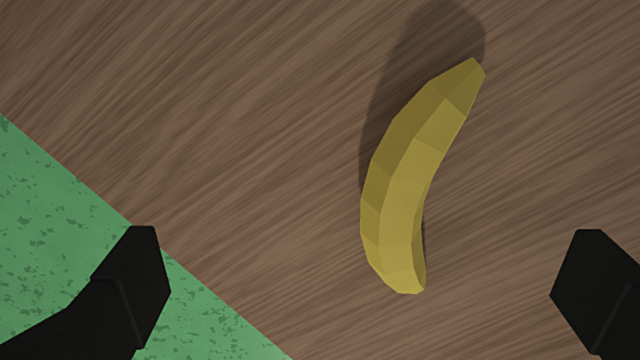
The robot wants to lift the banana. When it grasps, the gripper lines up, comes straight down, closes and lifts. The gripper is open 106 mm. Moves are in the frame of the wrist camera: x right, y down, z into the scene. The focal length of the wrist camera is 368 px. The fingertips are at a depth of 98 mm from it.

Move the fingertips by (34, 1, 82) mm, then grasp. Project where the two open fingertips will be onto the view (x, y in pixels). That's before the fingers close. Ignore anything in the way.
(304, 226) and (520, 228)

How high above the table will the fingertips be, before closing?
8 mm

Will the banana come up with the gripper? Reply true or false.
true

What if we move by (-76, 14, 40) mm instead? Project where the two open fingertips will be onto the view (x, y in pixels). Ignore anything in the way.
(9, 274) and (288, 276)

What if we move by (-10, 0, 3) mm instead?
(133, 257) and (515, 261)

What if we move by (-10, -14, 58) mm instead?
(197, 198) and (446, 200)
